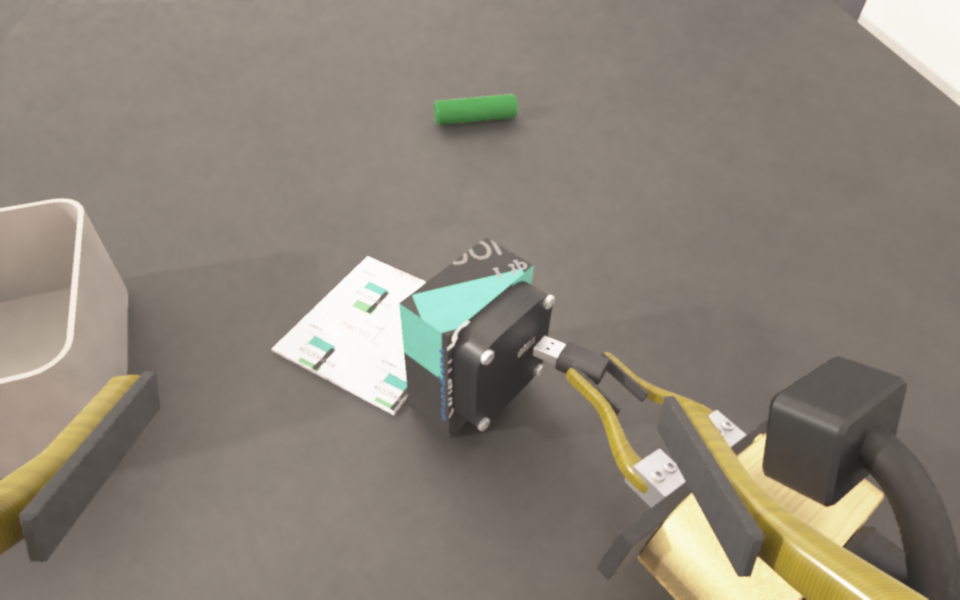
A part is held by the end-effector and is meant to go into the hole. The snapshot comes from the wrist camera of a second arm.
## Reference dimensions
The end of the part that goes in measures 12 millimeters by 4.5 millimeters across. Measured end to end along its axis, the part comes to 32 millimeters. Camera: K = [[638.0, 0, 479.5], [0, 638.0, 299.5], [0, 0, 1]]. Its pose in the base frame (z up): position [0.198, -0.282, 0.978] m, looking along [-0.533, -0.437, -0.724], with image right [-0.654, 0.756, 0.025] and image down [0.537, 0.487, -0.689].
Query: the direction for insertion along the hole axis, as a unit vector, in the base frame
[0.00, -1.00, 0.00]
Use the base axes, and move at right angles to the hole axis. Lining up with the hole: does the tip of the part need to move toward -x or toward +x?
+x
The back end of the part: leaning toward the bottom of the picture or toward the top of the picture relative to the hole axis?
up
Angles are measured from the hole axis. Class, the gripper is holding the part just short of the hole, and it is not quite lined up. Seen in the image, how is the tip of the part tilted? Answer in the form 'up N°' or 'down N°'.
down 10°
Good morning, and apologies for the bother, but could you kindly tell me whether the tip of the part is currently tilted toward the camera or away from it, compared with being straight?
Toward
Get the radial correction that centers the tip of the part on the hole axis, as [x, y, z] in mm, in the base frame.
[4.4, 0.0, -0.2]
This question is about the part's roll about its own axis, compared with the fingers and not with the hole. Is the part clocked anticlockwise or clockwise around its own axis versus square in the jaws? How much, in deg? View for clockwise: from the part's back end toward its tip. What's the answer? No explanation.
anticlockwise, 2°
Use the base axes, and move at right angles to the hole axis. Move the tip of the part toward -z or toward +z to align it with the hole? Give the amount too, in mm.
-z, 0.2 mm
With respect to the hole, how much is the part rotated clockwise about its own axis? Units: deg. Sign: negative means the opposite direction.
15
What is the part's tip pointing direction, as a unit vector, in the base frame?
[0.20, -0.98, -0.02]
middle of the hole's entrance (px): [526, 347]
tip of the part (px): [538, 345]
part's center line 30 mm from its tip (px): [598, 370]
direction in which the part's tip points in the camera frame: [-0.87, -0.35, 0.34]
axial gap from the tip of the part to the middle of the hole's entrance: 3.5 mm
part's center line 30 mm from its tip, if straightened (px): [592, 380]
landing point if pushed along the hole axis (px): [532, 341]
